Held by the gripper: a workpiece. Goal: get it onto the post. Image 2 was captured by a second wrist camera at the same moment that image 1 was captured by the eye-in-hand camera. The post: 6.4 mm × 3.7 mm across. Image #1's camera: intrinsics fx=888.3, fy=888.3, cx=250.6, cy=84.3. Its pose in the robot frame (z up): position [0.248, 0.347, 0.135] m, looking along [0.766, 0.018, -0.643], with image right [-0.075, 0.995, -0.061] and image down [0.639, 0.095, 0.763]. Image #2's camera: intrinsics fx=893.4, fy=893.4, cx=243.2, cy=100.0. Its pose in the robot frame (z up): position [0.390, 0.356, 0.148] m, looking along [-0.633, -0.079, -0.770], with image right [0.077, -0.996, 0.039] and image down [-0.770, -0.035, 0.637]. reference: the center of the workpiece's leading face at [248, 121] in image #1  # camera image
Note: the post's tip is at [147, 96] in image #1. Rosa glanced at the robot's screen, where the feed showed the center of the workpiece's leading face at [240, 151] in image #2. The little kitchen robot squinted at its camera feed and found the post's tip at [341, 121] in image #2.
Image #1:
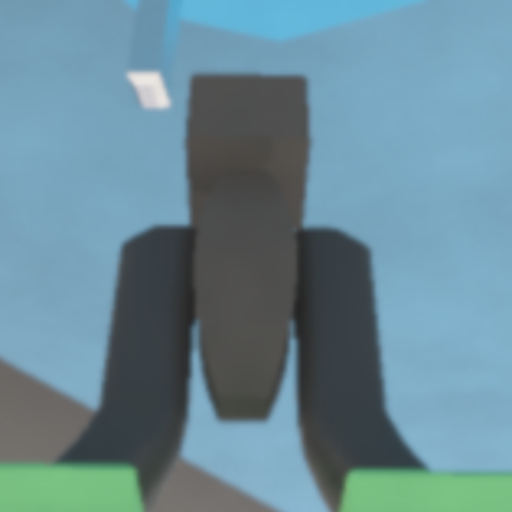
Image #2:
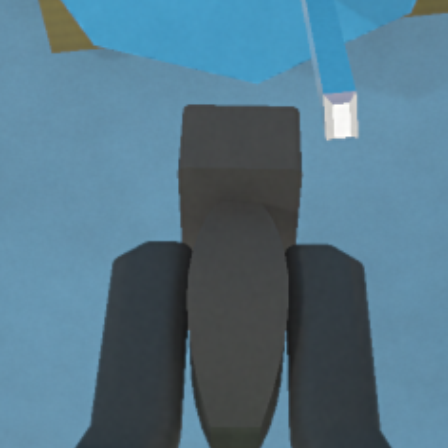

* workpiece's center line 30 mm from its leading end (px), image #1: [243, 382]
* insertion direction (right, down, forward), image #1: [0.05, -0.83, 0.56]
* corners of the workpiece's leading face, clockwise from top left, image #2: [182, 102], [299, 104], [292, 195], [187, 193]
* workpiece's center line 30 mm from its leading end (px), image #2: [235, 412]
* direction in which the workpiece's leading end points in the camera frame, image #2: [0.01, -0.70, 0.71]
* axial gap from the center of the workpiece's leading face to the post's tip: 3.5 mm
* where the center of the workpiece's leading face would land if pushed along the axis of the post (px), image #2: [239, 132]
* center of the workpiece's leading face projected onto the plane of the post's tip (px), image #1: [249, 94]

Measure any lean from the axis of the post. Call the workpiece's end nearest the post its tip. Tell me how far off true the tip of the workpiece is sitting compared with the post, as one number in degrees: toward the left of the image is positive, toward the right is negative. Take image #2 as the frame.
-4°

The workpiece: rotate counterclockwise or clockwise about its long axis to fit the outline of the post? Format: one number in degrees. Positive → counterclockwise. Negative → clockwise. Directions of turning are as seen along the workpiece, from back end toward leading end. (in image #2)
6

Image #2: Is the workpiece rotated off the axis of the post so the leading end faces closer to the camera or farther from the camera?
closer

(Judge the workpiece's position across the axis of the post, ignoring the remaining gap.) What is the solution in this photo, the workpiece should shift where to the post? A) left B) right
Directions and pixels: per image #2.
B

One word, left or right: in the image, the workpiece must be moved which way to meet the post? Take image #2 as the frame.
right
